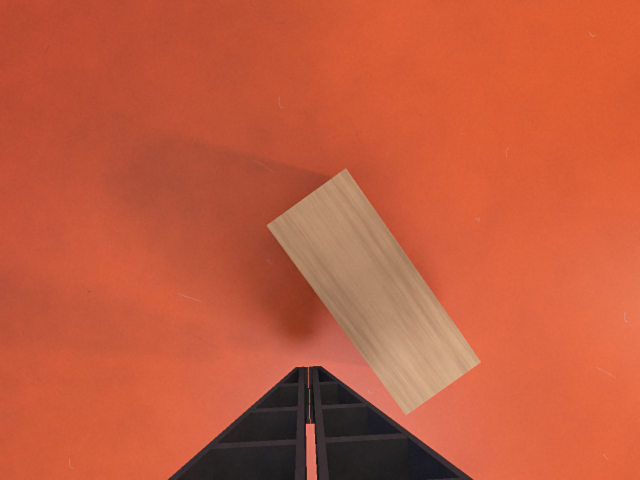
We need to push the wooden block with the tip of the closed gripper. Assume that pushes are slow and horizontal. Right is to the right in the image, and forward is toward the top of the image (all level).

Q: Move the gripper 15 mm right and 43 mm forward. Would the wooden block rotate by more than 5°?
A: Yes.

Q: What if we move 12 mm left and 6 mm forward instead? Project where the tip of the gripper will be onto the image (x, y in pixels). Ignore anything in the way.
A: [280, 371]
